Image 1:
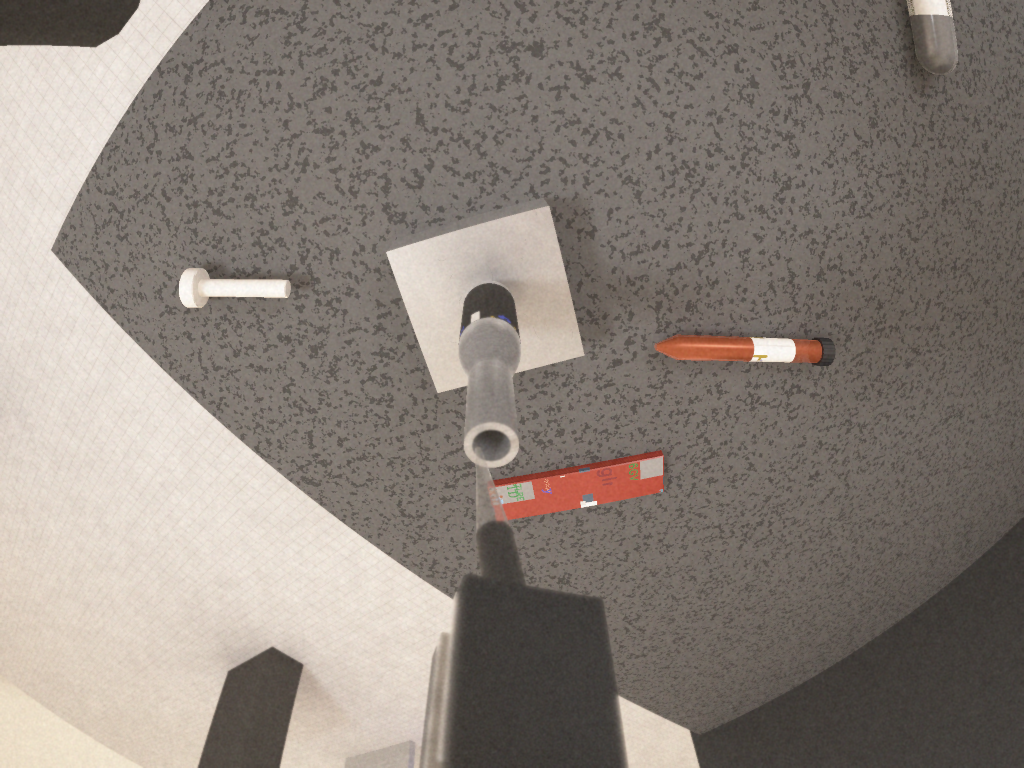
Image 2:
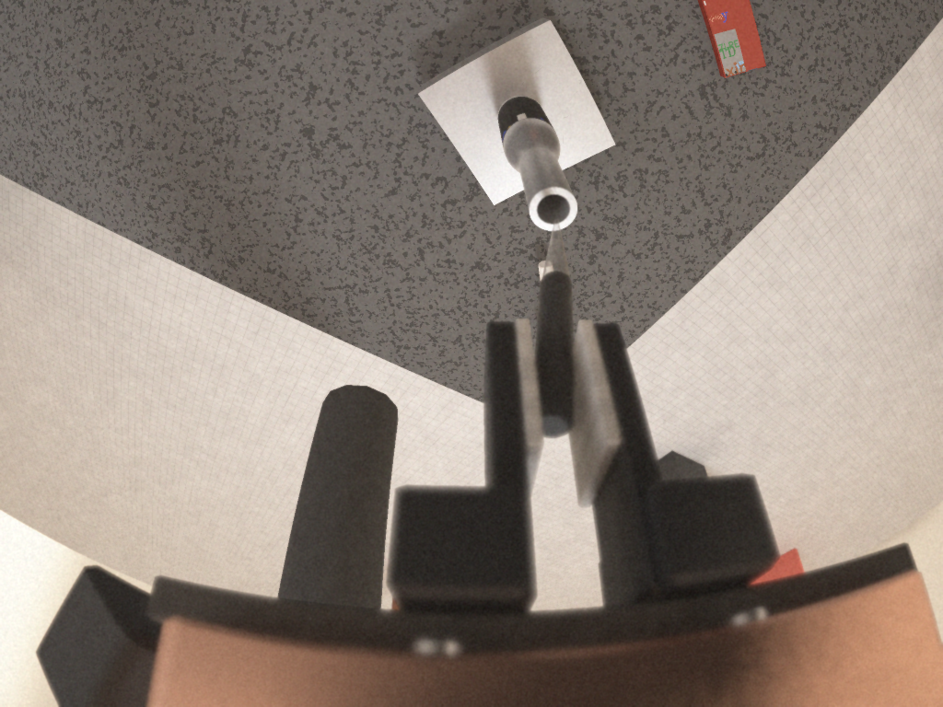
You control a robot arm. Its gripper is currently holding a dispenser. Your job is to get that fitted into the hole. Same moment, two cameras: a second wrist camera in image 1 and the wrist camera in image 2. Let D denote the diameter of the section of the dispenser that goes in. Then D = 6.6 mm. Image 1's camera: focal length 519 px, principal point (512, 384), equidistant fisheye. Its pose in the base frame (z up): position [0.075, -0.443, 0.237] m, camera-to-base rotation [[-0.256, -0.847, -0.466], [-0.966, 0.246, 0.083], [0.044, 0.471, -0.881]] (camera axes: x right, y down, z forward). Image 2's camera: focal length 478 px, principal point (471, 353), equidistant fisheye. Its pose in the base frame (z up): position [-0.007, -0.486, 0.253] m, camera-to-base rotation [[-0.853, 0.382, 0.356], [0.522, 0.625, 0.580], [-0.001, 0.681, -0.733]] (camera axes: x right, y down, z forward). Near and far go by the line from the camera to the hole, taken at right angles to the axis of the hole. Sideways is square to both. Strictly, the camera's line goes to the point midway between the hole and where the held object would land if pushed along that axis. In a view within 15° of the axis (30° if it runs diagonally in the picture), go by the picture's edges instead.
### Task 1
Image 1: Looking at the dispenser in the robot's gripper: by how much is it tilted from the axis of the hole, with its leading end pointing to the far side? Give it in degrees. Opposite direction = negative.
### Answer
8
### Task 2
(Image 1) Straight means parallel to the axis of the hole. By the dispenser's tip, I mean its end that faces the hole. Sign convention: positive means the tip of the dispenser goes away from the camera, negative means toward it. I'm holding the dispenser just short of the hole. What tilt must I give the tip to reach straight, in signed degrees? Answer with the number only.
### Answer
-8
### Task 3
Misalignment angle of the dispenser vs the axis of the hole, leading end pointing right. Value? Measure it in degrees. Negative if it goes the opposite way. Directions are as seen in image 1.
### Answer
-5
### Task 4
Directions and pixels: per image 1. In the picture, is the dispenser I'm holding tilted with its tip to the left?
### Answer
Yes
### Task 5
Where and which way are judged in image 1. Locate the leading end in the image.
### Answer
(478, 448)
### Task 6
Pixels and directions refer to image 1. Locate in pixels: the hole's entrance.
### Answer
(491, 445)
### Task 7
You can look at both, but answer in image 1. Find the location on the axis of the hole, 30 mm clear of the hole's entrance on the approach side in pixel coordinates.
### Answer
(493, 529)
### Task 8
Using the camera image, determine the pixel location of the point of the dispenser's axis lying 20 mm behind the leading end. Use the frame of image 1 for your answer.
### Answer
(486, 491)
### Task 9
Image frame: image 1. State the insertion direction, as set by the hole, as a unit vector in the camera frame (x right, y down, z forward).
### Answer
[-0.04, -0.47, 0.88]
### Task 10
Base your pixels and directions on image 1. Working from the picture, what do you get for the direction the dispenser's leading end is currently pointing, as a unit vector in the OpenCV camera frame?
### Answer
[-0.14, -0.35, 0.93]
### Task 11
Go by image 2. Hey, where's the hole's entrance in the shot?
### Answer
(553, 209)
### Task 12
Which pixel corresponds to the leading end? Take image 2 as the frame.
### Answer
(556, 221)
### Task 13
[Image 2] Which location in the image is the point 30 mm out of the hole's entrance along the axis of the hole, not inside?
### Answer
(571, 265)
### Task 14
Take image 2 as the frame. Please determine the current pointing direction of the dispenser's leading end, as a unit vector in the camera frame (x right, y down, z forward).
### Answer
[0.15, -0.63, 0.76]
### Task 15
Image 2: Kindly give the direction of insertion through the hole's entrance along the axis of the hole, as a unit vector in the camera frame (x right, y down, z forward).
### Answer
[0.00, -0.68, 0.73]
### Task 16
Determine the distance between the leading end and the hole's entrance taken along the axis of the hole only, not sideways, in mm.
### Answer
1.2 mm
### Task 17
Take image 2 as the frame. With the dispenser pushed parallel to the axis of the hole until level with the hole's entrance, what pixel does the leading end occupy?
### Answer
(555, 219)
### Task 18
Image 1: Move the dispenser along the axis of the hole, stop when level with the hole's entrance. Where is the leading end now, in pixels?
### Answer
(478, 446)
